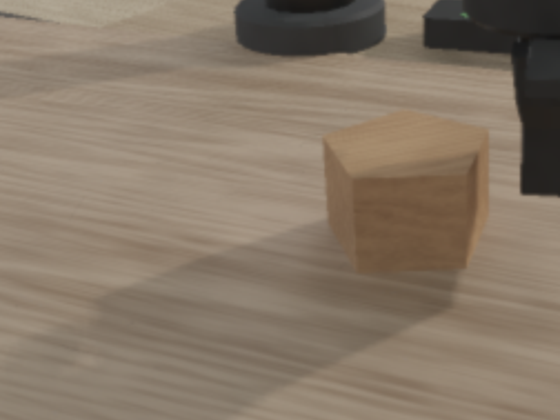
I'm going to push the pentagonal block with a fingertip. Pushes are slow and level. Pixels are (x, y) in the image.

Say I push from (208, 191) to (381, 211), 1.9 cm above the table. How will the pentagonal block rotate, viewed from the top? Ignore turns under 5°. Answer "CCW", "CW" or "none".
CCW
